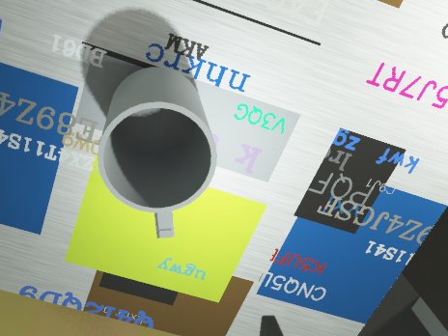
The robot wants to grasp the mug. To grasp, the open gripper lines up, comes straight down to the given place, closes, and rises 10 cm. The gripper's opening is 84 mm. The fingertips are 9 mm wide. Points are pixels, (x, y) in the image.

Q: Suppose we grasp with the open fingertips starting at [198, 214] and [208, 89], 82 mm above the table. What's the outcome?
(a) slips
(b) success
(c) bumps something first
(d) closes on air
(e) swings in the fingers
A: a
